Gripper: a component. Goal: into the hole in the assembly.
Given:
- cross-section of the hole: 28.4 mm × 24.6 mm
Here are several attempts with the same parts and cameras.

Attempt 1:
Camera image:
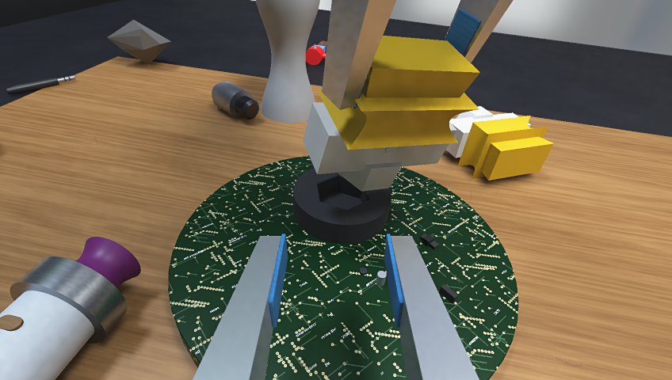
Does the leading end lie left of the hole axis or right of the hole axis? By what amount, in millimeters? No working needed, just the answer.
Right, 9.5 mm
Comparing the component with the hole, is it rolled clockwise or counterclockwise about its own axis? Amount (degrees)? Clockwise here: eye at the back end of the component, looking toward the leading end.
Clockwise, 17°
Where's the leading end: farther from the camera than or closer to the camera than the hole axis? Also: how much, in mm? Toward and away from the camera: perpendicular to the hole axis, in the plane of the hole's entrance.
Closer, 8.7 mm
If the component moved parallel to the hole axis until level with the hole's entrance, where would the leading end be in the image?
(359, 204)
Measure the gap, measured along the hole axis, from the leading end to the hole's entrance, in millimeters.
20.0 mm

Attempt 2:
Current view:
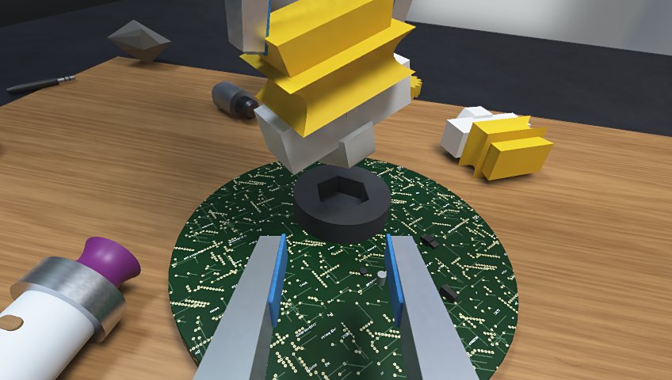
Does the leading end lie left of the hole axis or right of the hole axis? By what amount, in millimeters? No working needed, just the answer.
Left, 1.0 mm
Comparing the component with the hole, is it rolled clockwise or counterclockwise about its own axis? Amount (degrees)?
Clockwise, 2°
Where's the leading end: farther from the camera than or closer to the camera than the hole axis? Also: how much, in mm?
Closer, 11.8 mm
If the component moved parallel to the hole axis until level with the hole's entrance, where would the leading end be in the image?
(338, 205)
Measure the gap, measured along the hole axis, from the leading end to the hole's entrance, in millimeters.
33.1 mm

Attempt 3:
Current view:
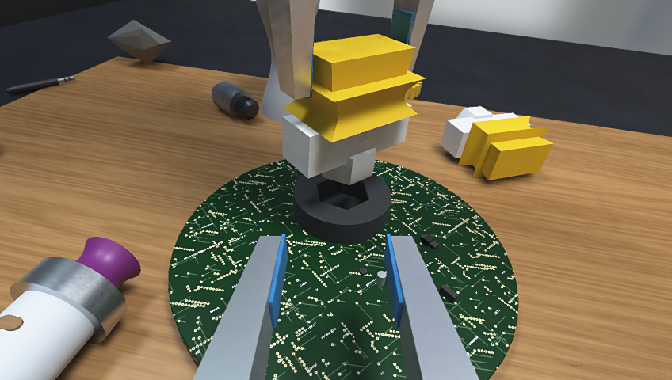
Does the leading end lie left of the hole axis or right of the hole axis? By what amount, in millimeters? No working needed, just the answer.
0.0 mm
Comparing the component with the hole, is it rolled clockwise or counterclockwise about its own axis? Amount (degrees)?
0°
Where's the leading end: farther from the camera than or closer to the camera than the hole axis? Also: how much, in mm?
0.0 mm
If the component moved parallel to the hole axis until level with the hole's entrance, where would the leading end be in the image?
(342, 191)
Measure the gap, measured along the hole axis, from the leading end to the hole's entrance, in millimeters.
13.9 mm

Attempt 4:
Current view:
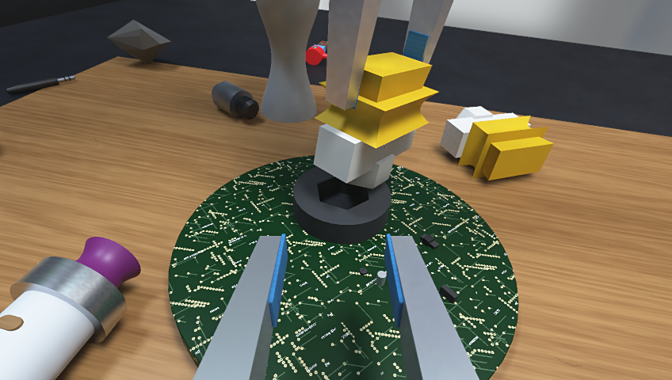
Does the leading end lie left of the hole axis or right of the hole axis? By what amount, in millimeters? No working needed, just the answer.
Right, 8.8 mm
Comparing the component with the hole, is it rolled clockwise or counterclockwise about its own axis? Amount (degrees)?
Counterclockwise, 12°
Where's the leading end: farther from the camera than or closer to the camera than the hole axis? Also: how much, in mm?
Farther, 9.4 mm
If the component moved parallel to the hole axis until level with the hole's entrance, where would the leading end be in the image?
(360, 182)
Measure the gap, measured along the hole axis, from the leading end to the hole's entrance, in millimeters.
5.2 mm

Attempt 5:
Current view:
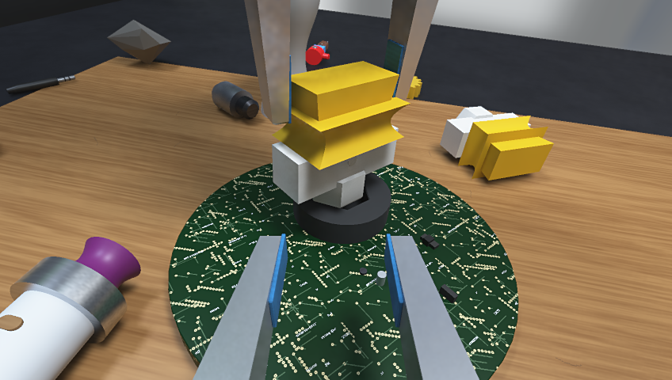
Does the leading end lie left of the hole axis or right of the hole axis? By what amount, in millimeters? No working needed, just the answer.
Left, 3.6 mm
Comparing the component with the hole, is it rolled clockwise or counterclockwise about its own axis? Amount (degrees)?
Counterclockwise, 1°
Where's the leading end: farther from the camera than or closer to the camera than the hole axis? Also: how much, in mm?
Closer, 4.8 mm
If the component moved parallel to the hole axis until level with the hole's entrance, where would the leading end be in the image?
(334, 196)
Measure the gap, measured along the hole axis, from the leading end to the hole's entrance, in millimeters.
3.1 mm
